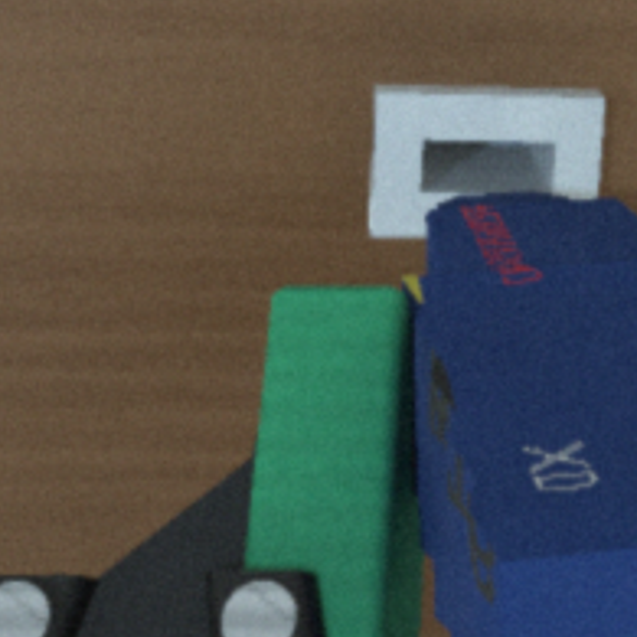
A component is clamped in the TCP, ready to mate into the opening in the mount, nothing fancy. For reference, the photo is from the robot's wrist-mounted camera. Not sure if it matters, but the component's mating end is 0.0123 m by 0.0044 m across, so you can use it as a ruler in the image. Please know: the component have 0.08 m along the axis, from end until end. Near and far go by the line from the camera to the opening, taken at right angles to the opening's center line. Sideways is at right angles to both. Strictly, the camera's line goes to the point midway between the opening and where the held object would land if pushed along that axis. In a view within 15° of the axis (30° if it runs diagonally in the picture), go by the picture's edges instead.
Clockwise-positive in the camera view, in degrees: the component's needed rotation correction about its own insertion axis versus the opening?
4°
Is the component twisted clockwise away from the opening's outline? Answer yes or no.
No
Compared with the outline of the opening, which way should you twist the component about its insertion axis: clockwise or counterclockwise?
Twist it clockwise.
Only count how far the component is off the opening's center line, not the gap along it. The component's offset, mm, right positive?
-1 mm
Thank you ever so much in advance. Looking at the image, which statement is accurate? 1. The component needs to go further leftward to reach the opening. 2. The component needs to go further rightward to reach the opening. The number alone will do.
2
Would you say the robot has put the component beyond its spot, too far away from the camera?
Yes
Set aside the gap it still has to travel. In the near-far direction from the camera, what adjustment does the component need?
Move it nearer the camera.
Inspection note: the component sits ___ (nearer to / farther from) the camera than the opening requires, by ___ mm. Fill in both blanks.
Farther from, 2 mm
